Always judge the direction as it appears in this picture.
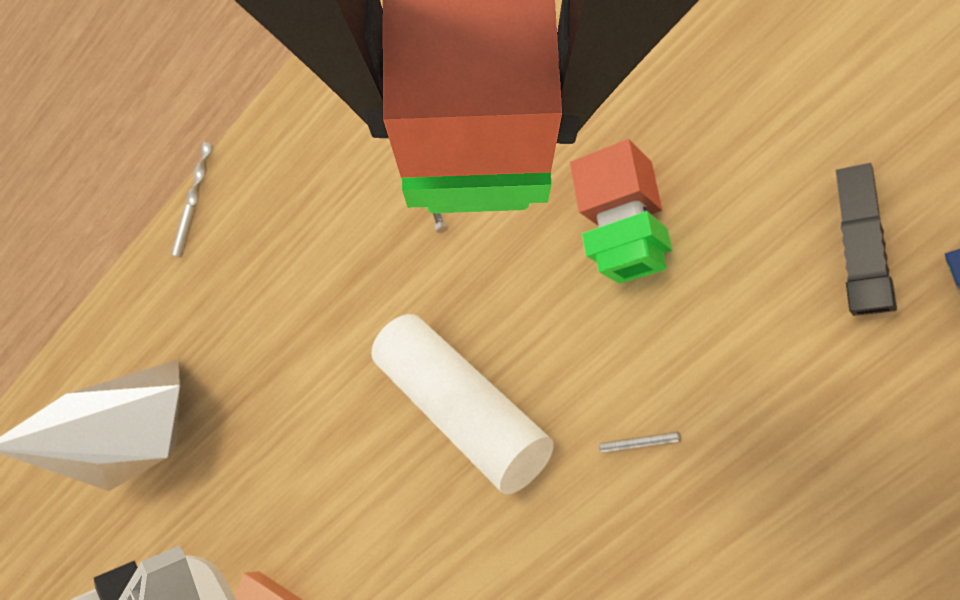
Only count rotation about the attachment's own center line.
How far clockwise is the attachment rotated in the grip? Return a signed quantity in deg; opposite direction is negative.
-4

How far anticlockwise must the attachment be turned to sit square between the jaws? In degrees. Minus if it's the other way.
-4
